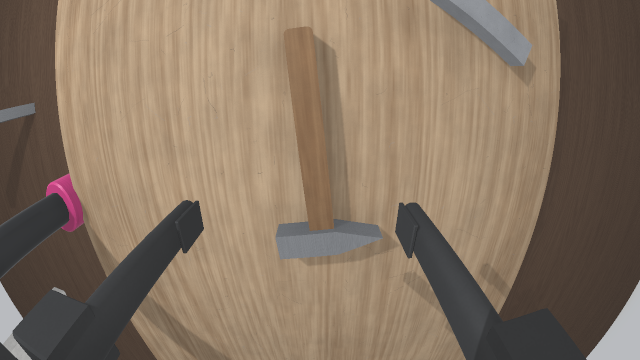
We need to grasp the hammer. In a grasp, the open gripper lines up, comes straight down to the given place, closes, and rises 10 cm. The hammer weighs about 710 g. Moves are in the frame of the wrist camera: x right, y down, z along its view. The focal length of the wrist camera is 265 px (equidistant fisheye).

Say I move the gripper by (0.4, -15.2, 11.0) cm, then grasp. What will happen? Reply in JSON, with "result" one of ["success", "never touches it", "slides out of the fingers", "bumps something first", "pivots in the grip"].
{"result": "pivots in the grip"}

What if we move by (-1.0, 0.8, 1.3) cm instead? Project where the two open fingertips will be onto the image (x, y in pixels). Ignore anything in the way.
(196, 226) and (370, 229)

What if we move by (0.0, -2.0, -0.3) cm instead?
(199, 173) and (400, 174)

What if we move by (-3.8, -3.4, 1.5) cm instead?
(156, 150) and (315, 147)

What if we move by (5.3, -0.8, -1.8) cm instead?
(307, 202) and (509, 199)

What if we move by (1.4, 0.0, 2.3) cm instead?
(242, 210) and (409, 211)

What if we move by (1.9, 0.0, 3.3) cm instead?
(253, 208) and (410, 209)

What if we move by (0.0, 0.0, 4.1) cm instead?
(228, 206) and (378, 208)

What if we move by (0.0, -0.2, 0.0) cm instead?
(201, 211) and (396, 213)
